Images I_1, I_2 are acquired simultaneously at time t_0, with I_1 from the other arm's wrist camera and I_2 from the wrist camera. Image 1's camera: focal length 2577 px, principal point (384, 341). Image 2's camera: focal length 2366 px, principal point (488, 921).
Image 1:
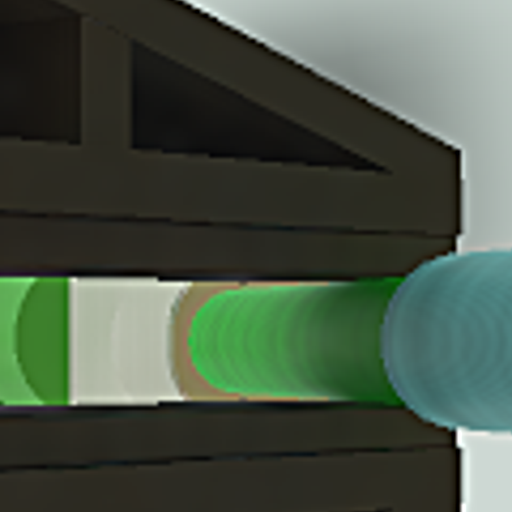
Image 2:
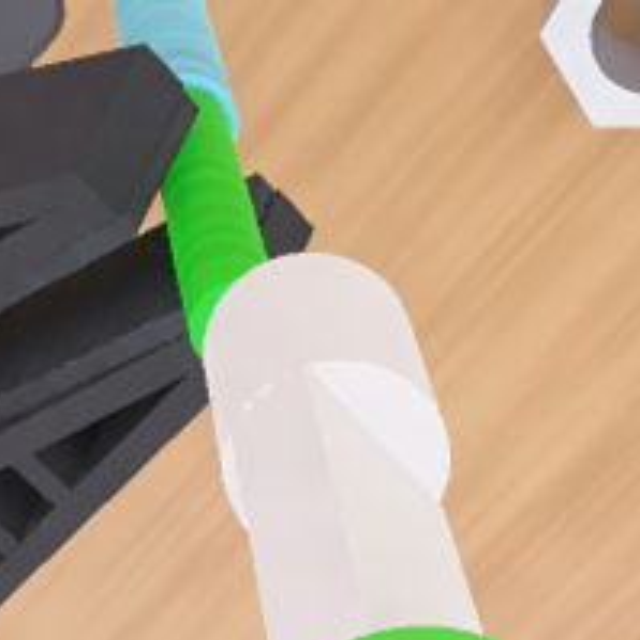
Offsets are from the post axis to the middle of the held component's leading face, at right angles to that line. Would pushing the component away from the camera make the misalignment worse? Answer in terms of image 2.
No

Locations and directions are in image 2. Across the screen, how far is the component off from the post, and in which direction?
3.7 mm to the right

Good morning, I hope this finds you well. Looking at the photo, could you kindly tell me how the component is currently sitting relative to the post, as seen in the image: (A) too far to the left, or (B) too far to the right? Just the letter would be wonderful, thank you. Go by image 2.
B

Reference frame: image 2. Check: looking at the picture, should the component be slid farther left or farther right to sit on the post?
Farther left
